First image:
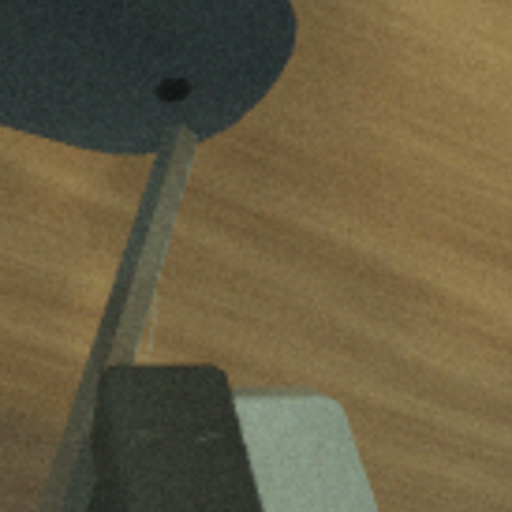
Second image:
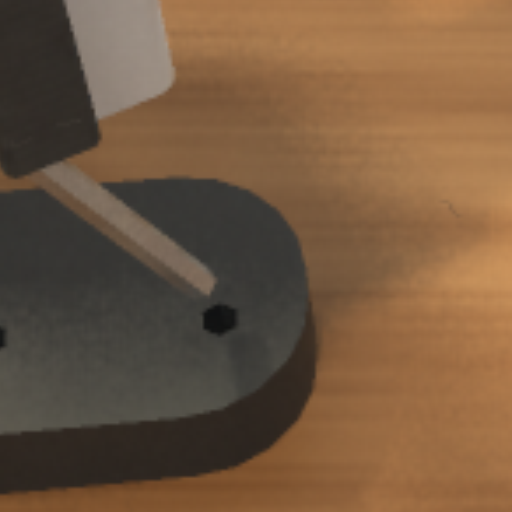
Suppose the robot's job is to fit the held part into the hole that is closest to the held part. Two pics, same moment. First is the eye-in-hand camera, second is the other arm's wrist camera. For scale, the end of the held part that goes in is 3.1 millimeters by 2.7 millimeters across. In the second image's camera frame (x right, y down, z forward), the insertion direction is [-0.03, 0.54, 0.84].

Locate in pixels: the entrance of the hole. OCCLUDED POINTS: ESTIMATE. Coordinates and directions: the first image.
(173, 90)
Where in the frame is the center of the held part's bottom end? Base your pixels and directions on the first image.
(180, 137)
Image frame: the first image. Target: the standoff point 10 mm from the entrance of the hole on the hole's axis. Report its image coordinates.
(201, 189)
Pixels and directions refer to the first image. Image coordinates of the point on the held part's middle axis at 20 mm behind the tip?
(126, 311)
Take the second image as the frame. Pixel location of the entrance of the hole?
(219, 319)
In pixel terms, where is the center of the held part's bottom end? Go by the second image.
(203, 286)
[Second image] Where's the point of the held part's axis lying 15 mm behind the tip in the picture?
(97, 206)
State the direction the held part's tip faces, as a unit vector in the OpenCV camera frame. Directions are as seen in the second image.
[0.45, 0.44, 0.78]
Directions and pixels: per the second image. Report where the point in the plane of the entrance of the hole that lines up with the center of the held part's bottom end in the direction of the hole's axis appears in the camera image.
(210, 318)
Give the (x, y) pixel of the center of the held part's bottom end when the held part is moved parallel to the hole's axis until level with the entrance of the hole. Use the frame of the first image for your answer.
(166, 86)
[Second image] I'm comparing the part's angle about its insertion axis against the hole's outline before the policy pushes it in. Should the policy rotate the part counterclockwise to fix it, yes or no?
No.
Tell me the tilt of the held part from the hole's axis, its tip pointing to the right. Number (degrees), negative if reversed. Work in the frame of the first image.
21
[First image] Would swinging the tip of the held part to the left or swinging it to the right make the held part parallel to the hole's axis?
left
